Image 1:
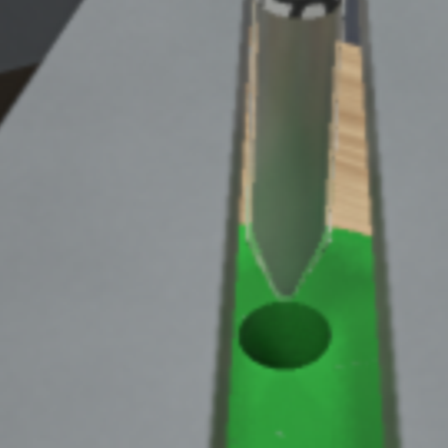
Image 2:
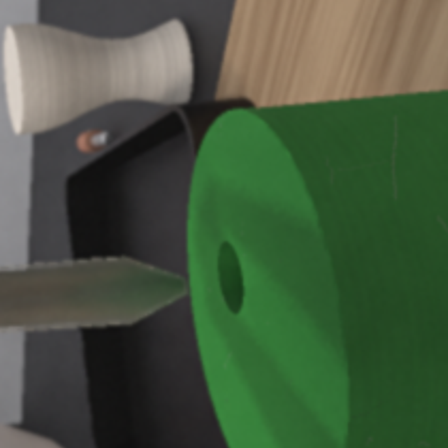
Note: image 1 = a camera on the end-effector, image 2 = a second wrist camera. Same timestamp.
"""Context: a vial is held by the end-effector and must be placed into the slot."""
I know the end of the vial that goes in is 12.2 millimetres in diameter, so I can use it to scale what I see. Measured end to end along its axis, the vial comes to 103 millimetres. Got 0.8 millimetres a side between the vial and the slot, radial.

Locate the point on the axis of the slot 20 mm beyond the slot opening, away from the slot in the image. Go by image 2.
(123,286)
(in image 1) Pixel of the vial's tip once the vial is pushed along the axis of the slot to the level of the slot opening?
(285,344)
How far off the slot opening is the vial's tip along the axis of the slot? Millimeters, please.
9.0 mm
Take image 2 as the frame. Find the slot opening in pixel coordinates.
(230,277)
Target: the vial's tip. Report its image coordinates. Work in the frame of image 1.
(284,293)
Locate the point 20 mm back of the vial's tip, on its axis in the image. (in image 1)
(290,180)
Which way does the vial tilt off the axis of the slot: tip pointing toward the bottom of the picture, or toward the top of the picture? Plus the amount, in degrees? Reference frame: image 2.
1° down
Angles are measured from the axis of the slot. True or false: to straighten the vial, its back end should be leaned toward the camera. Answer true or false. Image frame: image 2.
false
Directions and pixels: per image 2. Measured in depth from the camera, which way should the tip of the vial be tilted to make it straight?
Toward the camera
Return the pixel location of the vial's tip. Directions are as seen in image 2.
(185,285)
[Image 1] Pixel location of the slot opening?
(284,334)
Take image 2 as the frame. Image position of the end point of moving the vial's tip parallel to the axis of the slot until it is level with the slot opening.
(234,281)
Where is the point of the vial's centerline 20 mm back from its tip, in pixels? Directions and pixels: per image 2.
(79,293)
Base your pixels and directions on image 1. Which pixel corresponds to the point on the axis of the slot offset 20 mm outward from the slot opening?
(284,220)
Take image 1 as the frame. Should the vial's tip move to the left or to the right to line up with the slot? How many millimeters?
0.1 mm left
